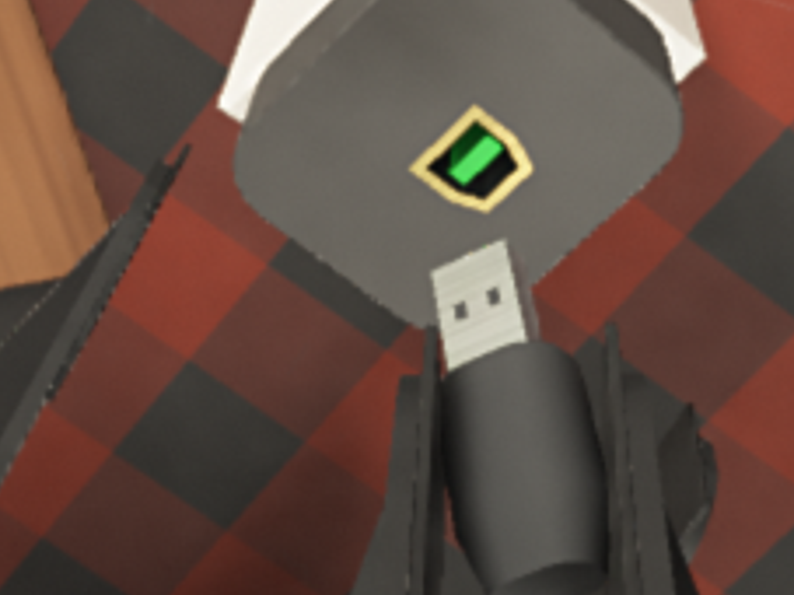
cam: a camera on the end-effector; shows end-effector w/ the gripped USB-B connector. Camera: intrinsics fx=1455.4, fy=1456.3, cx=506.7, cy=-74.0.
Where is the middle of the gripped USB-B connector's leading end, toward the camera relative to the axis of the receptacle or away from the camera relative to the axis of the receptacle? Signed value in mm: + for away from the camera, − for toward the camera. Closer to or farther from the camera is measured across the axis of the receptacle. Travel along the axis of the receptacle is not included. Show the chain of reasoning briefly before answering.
Tip at [484, 270], receptacle at [476, 164]
Gap along the axis ≈ 21.6 mm
Pushed straight in, it lands at [486, 154]
Its miss has a component of 10.2 px toward the camera
Scale that way ≈ 7.67 px/mm
Offset = 10.2 / 7.67 = 1.3 mm
Answer: -1.3
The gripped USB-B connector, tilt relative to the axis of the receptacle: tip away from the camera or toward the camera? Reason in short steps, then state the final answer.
If it were straight, the gripped USB-B connector would be seen about 36° from end-on
It's seen about 57° from end-on
Its rear end leans 57 - 36 = 21° away from the camera, so its tip points toward the camera
Answer: Toward
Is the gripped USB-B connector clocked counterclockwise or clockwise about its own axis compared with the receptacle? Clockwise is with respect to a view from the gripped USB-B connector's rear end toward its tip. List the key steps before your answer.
Across its tip, its midline runs from [448, 285] to [520, 254]
Matched to the receptacle, that would run from [456, 290] to [512, 248]
So it's rolled about 19° clockwise
Answer: Clockwise
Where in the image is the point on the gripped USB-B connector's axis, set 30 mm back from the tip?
[545, 571]
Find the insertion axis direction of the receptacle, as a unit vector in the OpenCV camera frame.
[0.00, -0.38, 0.92]
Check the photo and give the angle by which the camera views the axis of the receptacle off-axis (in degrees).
32°
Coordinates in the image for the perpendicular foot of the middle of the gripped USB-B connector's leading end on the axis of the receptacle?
[472, 280]
